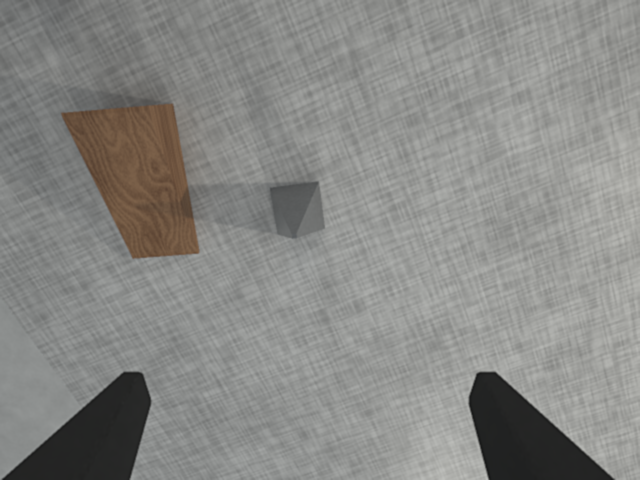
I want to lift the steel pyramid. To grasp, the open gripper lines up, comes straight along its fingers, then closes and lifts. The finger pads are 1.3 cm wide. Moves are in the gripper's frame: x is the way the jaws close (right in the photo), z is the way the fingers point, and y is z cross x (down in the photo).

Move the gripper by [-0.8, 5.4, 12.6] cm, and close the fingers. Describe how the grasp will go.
The fingers miss it, and close on air.

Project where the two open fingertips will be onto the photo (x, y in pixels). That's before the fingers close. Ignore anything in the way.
[224, 259] and [370, 260]

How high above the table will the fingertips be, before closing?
2.4 cm

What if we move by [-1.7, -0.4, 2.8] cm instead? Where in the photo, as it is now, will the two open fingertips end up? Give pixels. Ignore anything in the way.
[115, 299] and [389, 300]

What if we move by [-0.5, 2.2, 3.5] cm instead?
[177, 340] and [412, 341]
